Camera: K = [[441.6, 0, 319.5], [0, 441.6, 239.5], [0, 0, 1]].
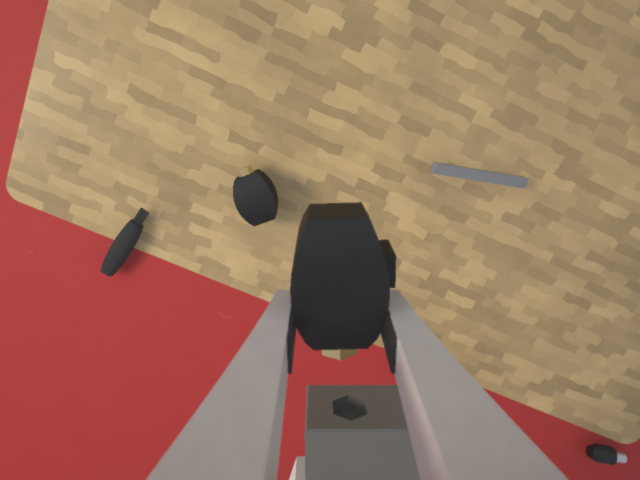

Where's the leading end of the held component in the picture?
(339, 349)

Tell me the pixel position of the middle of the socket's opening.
(349, 407)

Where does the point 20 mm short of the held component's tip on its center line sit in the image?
(338, 289)

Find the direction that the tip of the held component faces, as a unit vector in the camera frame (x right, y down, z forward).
[0.03, 0.95, 0.31]

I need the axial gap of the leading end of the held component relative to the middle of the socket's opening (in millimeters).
21.0

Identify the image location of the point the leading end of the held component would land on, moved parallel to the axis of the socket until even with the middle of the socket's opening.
(338, 406)

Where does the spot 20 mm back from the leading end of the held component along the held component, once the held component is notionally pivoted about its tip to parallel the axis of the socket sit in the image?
(340, 289)

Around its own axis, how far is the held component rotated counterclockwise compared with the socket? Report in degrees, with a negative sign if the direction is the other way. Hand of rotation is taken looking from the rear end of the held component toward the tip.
0

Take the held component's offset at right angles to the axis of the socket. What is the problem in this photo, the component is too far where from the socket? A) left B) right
A

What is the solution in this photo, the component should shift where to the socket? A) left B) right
B

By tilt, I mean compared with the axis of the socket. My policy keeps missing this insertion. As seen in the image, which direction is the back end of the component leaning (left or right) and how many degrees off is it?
Left, 2 degrees

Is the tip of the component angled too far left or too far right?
Too far right
